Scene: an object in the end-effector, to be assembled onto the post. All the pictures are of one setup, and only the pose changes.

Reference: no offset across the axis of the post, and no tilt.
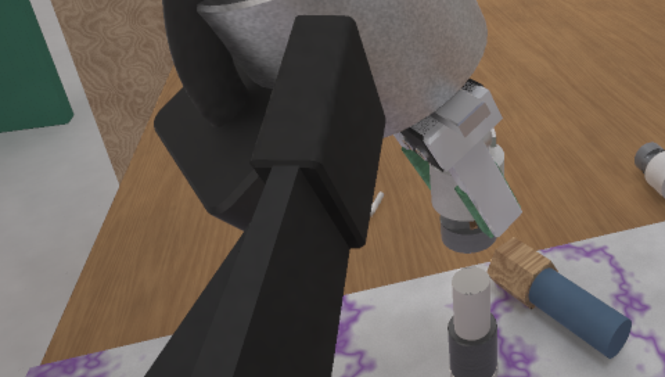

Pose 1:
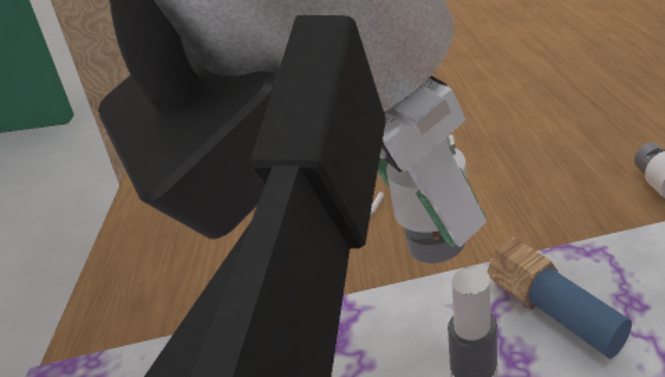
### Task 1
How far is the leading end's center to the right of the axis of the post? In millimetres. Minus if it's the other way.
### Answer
-14
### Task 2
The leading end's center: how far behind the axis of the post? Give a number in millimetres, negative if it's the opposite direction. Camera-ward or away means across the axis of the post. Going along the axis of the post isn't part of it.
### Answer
-5
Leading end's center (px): [437, 242]

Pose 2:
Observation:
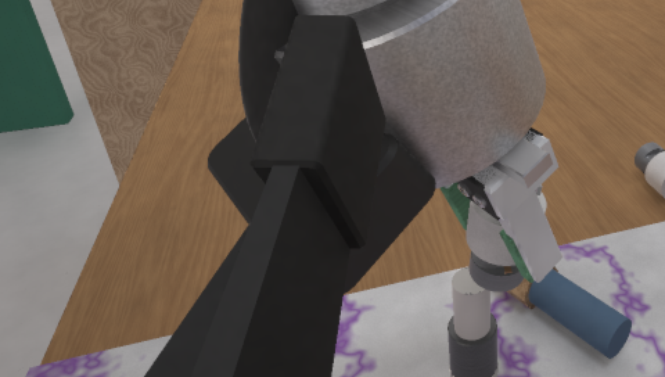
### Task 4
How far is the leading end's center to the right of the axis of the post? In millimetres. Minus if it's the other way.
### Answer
+12
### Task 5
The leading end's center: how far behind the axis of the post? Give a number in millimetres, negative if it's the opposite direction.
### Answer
-8
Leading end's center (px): [496, 269]

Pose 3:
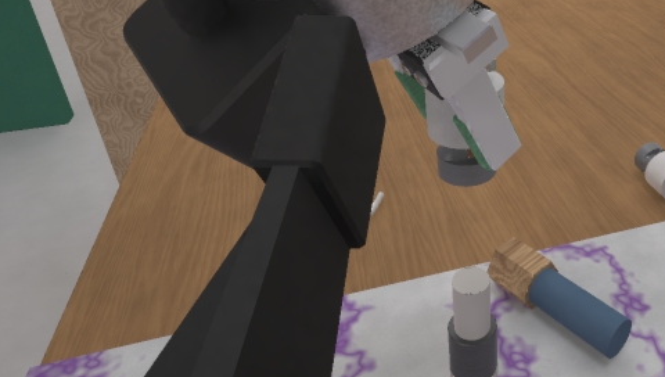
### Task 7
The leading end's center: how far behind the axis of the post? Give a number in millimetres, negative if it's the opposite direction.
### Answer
+3
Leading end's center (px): [467, 170]

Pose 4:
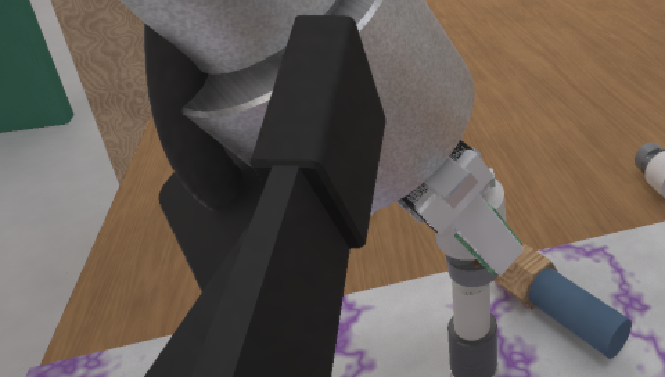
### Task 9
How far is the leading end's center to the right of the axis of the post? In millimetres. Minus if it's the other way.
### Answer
+2
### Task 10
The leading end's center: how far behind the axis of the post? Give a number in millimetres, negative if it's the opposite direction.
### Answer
-2
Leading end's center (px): [475, 266]

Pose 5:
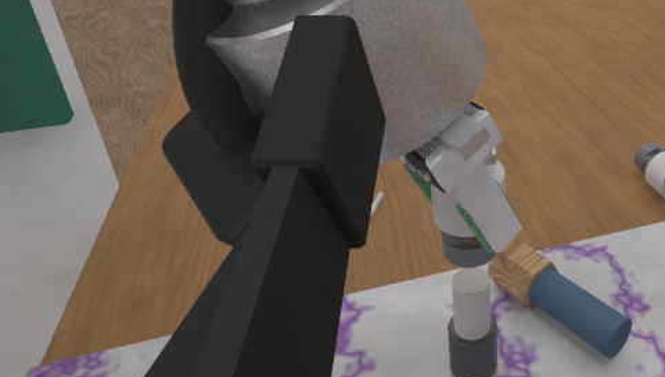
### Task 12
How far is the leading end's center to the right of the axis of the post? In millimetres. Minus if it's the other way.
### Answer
0
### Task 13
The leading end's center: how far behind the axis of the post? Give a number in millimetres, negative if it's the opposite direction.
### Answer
0
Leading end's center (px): [470, 248]

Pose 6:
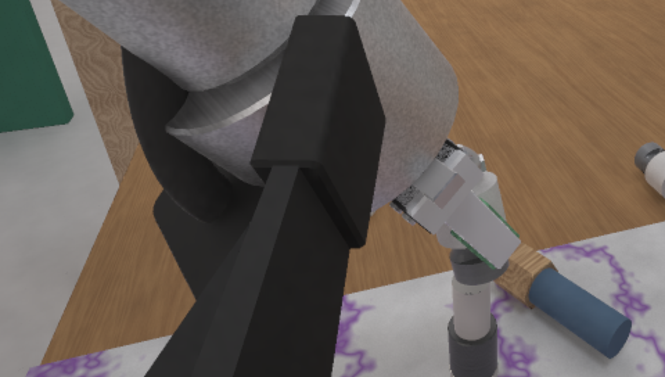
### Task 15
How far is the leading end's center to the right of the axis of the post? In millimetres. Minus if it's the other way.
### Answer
+5
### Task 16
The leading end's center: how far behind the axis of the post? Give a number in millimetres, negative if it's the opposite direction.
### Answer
-6
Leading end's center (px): [481, 269]

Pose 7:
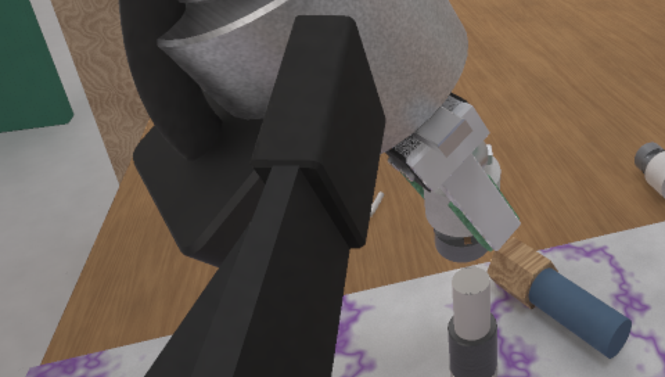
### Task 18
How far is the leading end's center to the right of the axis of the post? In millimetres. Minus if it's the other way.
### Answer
-3
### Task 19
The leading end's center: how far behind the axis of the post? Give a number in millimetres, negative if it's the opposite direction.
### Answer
-2
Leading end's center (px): [463, 240]
